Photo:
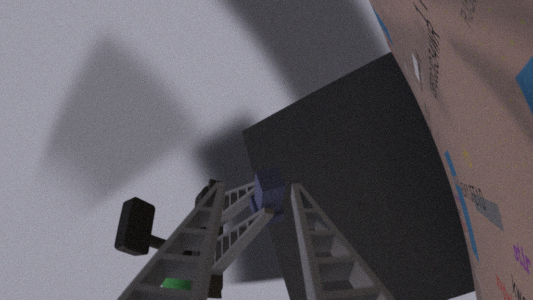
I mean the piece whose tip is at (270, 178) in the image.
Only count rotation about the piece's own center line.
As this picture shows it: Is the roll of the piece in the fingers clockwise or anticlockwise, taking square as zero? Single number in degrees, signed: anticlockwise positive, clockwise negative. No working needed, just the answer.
+15

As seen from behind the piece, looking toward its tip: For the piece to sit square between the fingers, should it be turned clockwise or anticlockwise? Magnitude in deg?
Anticlockwise, 15°

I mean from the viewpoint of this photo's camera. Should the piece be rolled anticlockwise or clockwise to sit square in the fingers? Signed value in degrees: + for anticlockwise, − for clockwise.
-15
